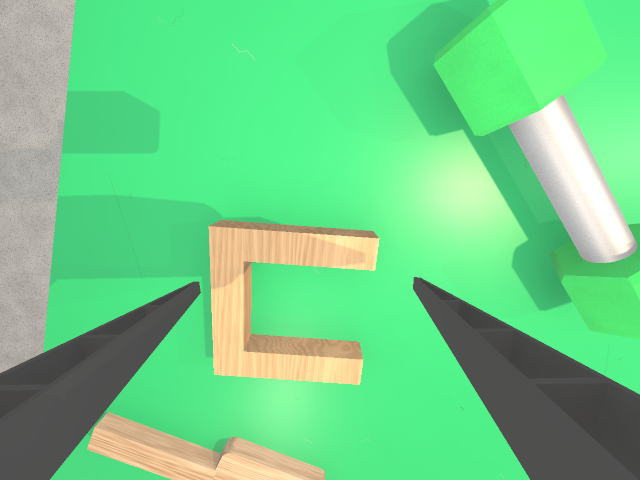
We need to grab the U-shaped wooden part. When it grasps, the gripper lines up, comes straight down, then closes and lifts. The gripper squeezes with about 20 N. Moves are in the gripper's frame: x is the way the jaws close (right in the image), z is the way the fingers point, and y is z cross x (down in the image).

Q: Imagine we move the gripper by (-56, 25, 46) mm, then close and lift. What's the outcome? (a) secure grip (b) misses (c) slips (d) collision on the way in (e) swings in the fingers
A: a
